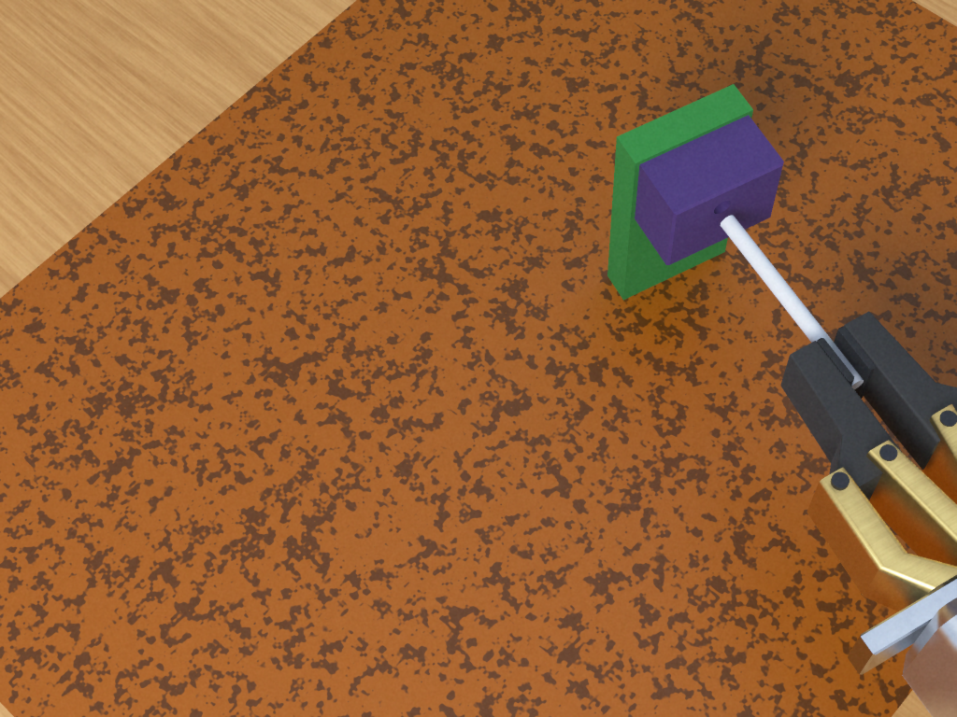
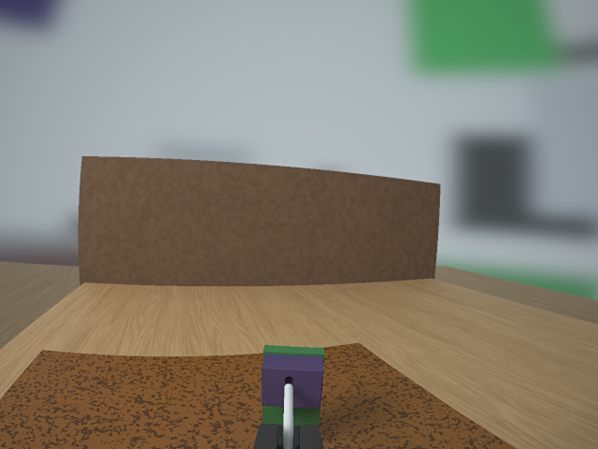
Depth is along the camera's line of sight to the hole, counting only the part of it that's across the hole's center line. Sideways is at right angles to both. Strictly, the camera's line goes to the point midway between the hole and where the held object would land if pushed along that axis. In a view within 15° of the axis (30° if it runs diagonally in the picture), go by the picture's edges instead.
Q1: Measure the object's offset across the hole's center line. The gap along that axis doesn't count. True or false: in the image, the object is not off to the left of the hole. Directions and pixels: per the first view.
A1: False

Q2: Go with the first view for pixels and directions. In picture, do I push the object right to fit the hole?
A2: Yes

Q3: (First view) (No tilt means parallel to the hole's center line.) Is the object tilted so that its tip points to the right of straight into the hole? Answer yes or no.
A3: no

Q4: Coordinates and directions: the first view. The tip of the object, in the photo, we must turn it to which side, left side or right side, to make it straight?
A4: right

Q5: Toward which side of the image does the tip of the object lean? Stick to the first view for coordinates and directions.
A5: Left

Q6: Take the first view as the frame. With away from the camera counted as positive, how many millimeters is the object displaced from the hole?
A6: 2.5 mm

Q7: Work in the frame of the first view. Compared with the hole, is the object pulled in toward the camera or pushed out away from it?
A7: Pushed out

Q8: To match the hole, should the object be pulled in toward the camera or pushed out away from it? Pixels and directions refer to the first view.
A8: Pulled in
